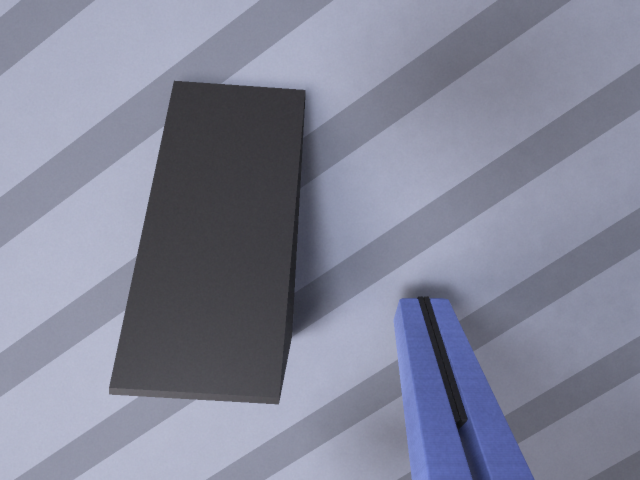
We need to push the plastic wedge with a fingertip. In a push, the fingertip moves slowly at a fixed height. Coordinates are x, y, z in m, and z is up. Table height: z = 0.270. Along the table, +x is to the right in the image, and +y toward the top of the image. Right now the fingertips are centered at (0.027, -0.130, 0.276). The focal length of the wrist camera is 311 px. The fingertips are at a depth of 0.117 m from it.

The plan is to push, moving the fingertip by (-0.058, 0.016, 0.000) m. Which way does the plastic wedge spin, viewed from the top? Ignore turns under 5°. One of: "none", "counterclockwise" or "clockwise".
none

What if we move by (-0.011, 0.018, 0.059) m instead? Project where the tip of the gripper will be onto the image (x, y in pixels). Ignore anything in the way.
(469, 323)
